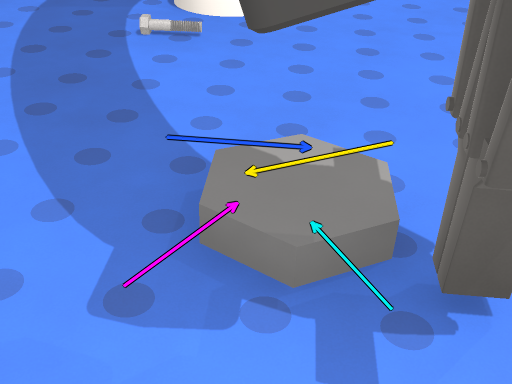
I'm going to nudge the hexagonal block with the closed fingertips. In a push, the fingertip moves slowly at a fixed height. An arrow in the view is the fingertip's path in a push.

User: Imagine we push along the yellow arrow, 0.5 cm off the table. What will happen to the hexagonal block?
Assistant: It slides, and turns counterclockwise by about 40° (seen from above).
